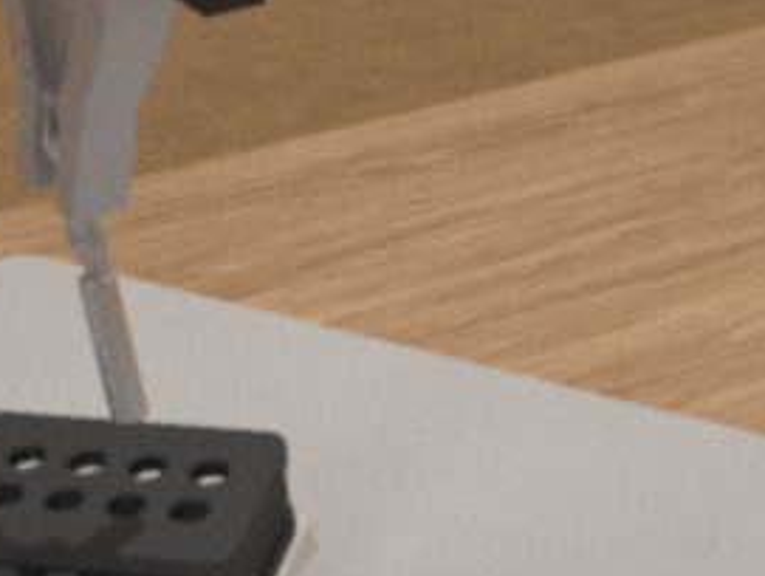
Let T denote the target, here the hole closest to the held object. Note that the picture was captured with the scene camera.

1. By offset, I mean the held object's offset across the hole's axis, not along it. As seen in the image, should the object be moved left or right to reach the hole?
Left
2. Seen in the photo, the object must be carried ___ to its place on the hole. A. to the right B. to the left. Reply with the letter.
B
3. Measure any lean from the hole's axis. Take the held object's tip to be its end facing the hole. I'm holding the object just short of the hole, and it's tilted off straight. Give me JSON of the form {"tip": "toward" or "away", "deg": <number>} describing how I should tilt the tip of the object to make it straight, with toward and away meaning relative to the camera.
{"tip": "away", "deg": 4}
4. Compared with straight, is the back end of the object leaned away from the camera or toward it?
Away from the camera
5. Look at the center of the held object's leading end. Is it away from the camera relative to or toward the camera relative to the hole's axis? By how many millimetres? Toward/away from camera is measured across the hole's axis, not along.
Toward, 1.7 mm
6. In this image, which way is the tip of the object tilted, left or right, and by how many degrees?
Right, 4 degrees
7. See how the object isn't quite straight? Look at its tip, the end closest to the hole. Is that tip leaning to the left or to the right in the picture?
Right
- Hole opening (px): (126,503)
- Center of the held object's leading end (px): (130,417)
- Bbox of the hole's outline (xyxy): [106, 492, 145, 515]
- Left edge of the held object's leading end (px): (115,420)
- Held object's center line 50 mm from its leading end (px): (89,248)
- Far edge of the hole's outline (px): (124,492)
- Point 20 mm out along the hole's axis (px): (115,443)
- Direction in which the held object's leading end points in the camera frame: [0.19, 0.80, 0.57]
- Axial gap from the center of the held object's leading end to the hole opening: 28.4 mm
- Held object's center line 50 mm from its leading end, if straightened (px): (103,252)
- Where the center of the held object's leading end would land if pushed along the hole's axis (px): (145,504)
